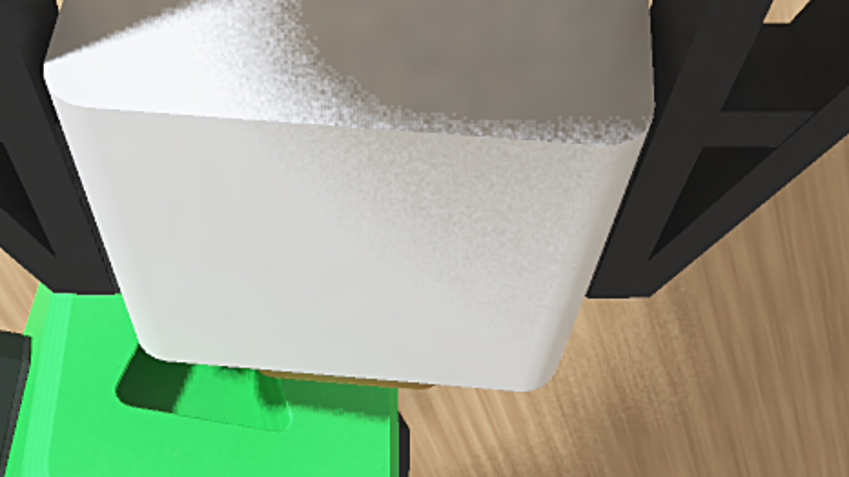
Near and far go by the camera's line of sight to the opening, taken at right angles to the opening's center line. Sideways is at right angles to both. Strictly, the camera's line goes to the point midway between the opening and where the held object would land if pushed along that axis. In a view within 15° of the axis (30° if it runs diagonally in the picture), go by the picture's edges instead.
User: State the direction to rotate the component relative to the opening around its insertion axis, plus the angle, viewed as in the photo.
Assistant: counterclockwise, 5.0°
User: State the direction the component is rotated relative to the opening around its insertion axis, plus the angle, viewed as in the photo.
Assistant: clockwise, 5.0°
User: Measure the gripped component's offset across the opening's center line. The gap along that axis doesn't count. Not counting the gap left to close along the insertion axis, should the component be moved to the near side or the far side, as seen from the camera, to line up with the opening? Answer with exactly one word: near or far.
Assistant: near
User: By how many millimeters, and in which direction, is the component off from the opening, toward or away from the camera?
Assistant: 6.3 mm away from the camera
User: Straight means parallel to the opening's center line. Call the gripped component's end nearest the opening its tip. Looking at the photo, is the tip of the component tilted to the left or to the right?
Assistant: To the right.
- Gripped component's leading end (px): (350, 338)
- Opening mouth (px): (209, 368)
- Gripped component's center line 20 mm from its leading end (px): (351, 218)
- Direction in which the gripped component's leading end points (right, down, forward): [0.00, 0.48, 0.88]
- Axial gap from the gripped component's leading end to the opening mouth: 10.1 mm
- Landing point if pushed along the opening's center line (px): (312, 381)
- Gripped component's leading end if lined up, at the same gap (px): (240, 323)
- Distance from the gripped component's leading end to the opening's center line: 11.0 mm
